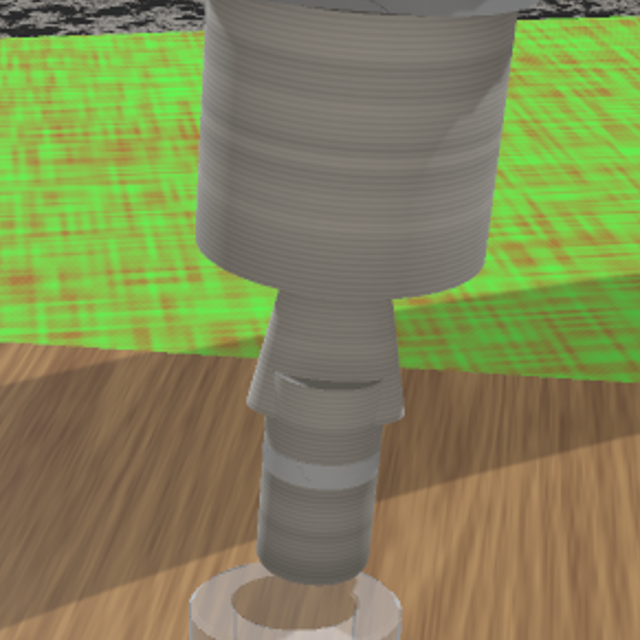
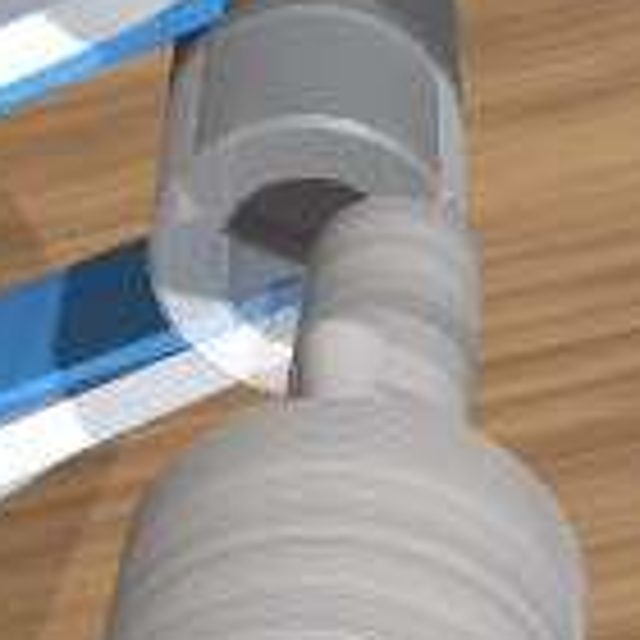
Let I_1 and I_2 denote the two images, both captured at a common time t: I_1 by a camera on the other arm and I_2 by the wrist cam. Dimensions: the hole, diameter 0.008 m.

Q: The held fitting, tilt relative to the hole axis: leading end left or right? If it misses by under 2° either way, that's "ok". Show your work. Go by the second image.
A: Leading end at (396, 266)
20 mm back along its center line: (357, 548)
If it were straight, that would be at (397, 509)
The difference has a component of 39.1 px left
At about 25.98 px/mm, that's 39.1 / 25.98 = 1.5 mm
Its tail end leans asin(1.5 / 20) = 4° that way, so its leading end points right
Answer: Right
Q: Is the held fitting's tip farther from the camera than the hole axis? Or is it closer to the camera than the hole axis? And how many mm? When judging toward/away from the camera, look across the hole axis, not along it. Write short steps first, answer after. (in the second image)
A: The second image: leading end at (396, 266), hole at (307, 263)
The first image: leading end at (312, 557), hole at (295, 601)
Let g be the gap along the axis, d the offset away from the second image's camera, and s the offset to the right in the second image
s ≈ 3.9 mm
In the second image it looks 0.0 mm out along the axis: 0.47 g + 0.88 d - 0.02 s = 0.0
In the first image it looks 3.0 mm out along the axis: 0.9 g - 0.19 d + 0.39 s = 3.0
Solving: g = 1.5 mm, d = -0.7 mm
Answer: 0.7 mm closer
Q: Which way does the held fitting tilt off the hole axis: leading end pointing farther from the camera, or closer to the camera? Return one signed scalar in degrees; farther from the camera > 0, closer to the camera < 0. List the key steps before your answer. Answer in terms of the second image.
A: If it were straight, the held fitting would be seen about 28° from end-on
It's seen about 33° from end-on
Its tail end leans 33 - 28 = 5° farther from the camera, so its leading end points closer to the camera
Answer: -5
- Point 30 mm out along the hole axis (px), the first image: (306, 144)
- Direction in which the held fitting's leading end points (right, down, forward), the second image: [0.11, -0.55, 0.83]
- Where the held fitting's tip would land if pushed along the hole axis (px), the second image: (396, 250)
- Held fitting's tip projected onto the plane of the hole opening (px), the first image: (311, 577)
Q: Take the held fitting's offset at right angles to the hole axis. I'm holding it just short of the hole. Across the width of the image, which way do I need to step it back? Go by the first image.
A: To the left.
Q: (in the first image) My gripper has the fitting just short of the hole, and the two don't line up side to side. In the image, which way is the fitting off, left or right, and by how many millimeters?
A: Right, 1.0 mm
